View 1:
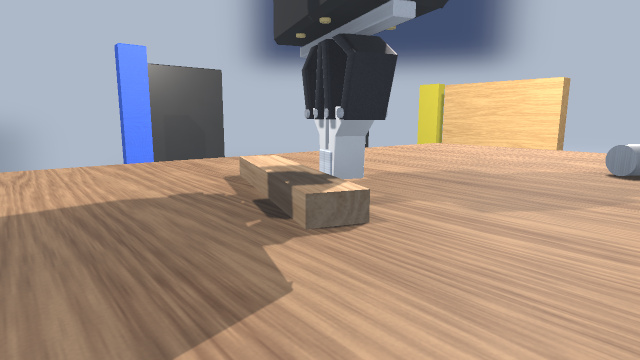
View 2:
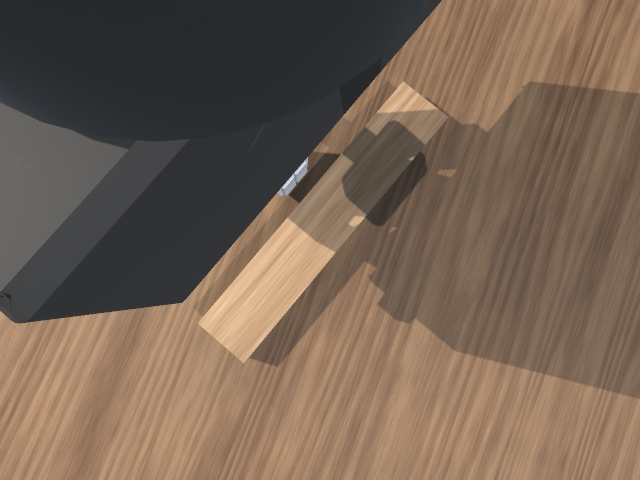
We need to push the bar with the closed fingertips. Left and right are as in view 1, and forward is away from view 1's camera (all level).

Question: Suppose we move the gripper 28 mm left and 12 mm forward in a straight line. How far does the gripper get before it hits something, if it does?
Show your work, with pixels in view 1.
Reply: Path of the gripper's tip: (341, 176) to (289, 172)
Height above the table: 7 mm to 7 mm
After 10 mm, a finger hits the bar at (310, 177).
Answer: About 10 mm
